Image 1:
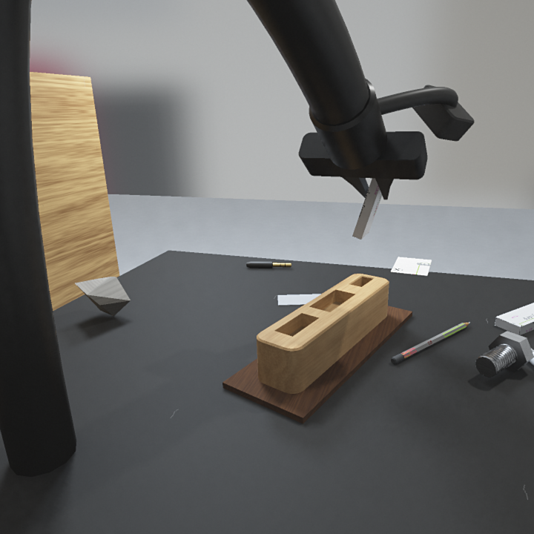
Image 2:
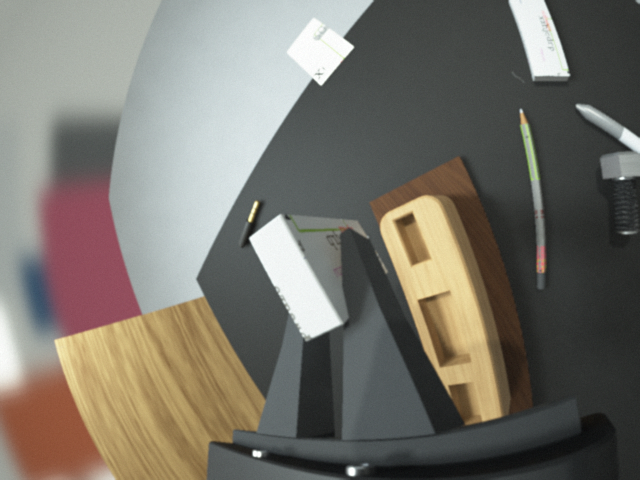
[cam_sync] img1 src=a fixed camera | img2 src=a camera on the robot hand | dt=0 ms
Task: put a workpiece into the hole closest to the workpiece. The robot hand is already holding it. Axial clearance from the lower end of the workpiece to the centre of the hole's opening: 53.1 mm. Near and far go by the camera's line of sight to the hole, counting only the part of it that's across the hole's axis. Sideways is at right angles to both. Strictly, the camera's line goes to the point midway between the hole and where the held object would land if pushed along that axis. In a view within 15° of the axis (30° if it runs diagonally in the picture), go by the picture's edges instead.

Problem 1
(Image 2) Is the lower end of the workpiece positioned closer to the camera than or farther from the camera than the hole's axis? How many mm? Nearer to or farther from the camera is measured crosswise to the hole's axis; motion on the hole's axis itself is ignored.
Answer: Farther, 5.7 mm
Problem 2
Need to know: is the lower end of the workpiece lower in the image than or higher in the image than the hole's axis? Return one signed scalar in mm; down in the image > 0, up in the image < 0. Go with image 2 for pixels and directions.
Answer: -4.7
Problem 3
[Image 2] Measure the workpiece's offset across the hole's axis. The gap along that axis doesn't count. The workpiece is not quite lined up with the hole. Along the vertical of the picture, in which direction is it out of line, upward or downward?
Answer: Upward
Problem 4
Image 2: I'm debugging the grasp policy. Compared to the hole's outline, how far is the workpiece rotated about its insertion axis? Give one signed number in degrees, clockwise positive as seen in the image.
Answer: -8.9°
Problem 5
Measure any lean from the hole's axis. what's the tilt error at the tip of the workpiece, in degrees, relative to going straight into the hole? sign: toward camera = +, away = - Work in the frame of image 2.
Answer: -17.7°
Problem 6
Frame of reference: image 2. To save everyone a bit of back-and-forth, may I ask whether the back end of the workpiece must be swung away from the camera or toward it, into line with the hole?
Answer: Away
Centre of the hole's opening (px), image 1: x=361, y=280
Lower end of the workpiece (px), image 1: x=360, y=234
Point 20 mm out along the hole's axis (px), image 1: x=362, y=264
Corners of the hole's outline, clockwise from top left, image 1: x=349, y=284, x=362, y=275, x=373, y=277, x=361, y=286
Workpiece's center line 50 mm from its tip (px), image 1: x=375, y=192
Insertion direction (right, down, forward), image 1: [0.03, 0.94, 0.33]
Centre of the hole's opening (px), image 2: x=412, y=239
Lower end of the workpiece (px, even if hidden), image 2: x=363, y=251
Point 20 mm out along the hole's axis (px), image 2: x=401, y=244
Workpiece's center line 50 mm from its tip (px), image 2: x=329, y=265
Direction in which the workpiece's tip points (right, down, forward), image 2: [0.36, -0.05, 0.93]
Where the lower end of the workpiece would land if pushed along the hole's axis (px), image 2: x=402, y=236
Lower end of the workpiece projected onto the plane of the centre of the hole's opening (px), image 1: x=359, y=278
